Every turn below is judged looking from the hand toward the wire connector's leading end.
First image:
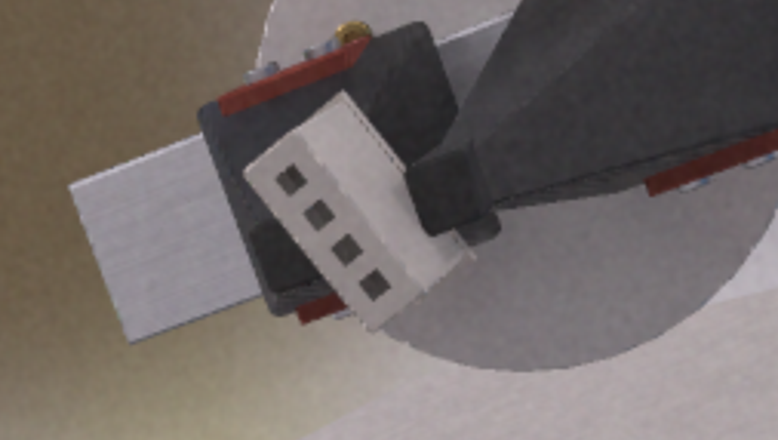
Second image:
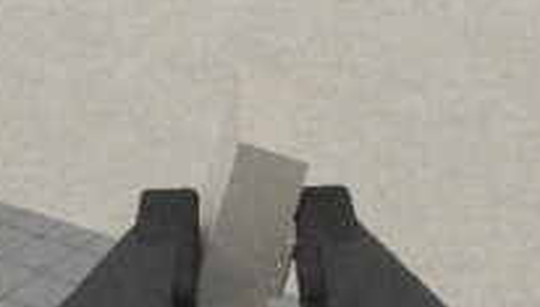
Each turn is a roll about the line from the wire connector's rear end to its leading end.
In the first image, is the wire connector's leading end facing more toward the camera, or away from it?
Toward
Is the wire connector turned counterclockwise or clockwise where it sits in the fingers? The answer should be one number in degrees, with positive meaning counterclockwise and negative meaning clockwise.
-19
